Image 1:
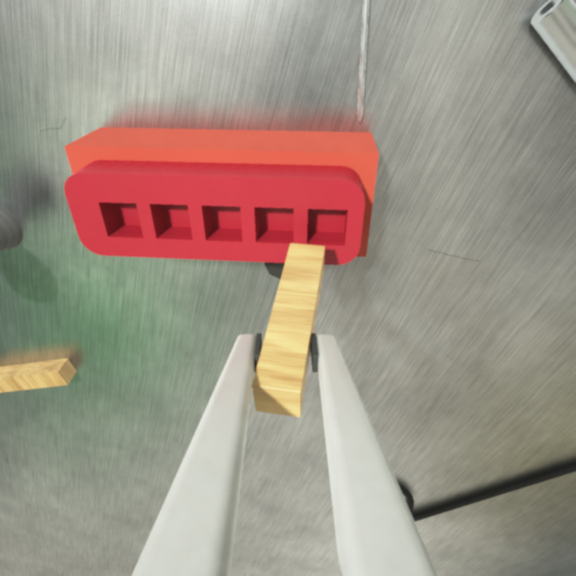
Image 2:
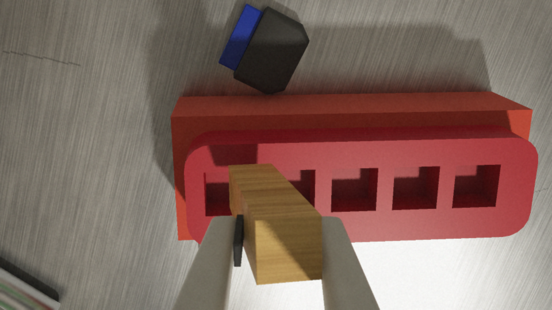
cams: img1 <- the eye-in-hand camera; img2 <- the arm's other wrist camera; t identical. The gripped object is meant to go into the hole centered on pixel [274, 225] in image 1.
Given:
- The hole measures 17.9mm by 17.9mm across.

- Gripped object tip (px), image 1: (307, 257)
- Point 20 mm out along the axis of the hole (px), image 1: (269, 246)
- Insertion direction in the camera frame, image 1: [0.08, -0.56, 0.83]
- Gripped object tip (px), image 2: (250, 185)
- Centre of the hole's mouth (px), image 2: (291, 192)
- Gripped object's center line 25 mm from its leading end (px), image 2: (260, 201)
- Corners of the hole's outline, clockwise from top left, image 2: (268, 170), (315, 169), (314, 212), (268, 214)
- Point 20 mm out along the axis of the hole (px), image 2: (297, 213)
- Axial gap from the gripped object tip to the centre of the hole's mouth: 13.5 mm
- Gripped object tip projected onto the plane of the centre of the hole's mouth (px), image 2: (249, 172)
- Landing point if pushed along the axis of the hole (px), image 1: (308, 243)
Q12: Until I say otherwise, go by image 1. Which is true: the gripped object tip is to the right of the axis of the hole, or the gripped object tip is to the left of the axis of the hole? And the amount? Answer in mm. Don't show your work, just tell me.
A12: 17.1 mm right
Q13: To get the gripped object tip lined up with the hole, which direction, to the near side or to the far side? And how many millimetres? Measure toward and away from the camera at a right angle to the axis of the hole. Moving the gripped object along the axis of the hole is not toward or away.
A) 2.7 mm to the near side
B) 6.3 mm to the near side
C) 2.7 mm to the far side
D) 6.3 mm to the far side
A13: B
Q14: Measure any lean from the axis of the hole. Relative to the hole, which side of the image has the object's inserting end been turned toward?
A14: Right
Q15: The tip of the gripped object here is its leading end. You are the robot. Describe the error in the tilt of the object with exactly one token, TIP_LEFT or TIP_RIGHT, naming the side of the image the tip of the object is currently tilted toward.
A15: TIP_RIGHT
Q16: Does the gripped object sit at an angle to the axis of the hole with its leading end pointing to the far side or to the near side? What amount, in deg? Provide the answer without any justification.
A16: 10° to the near side
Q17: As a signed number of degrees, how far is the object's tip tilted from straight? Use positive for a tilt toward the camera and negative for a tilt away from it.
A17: +10°
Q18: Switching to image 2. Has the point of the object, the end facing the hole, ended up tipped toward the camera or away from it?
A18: Away from it
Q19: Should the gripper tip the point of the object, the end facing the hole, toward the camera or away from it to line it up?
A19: Toward the camera
